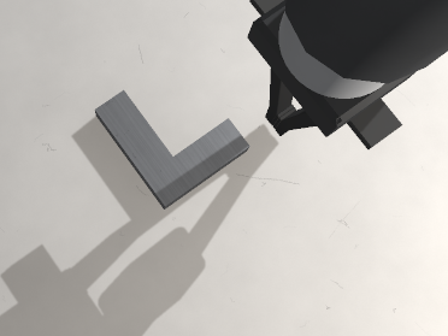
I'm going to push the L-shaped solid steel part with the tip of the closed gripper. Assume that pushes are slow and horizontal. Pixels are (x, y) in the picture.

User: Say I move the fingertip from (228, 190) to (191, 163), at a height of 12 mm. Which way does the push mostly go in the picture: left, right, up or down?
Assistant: left

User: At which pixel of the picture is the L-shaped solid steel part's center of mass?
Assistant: (168, 151)

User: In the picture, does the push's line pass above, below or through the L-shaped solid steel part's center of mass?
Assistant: Through it

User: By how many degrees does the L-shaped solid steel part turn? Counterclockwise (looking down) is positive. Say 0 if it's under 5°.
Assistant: 0
